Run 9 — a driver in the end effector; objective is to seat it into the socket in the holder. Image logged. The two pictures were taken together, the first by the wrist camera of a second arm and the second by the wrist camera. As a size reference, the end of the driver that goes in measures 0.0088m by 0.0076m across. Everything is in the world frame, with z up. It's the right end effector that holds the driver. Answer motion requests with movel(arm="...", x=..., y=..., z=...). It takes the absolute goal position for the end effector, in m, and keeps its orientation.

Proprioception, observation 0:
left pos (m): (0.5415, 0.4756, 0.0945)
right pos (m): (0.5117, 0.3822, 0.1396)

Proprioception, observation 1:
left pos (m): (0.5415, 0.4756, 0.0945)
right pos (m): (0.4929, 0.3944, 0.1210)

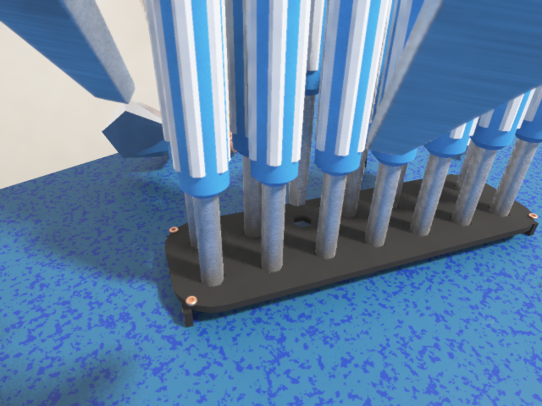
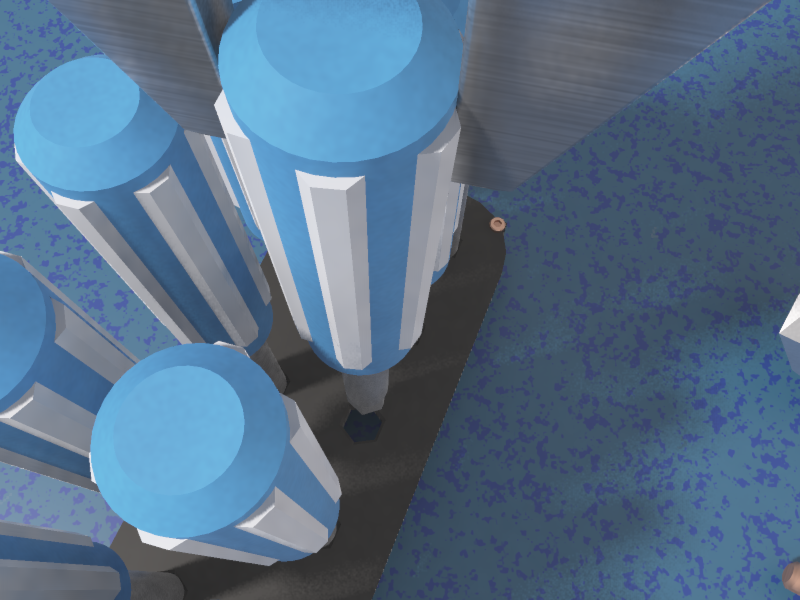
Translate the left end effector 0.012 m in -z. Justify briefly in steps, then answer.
Now at (0.5415, 0.4756, 0.0945)
Move by (0.0000, 0.0000, -0.0120)
x: 0.5415 + 0.0000 = 0.5415
y: 0.4756 + 0.0000 = 0.4756
z: 0.0945 - 0.0120 = 0.0825
Final answer: movel(arm="left", x=0.5415, y=0.4756, z=0.0825)
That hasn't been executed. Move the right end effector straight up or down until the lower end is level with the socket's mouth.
movel(arm="right", x=0.4929, y=0.3944, z=0.1095)
